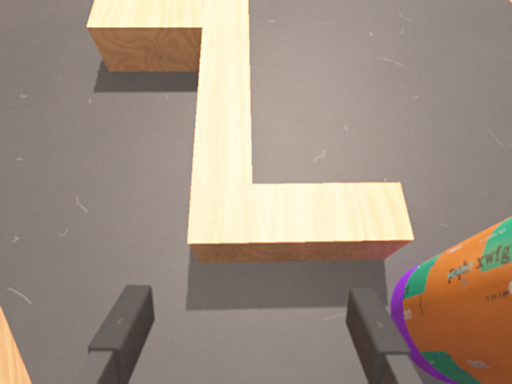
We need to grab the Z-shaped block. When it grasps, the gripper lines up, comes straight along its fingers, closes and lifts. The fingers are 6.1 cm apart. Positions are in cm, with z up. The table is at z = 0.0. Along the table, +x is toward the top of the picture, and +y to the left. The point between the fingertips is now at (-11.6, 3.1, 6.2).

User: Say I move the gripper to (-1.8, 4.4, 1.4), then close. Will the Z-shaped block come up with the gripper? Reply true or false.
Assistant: true
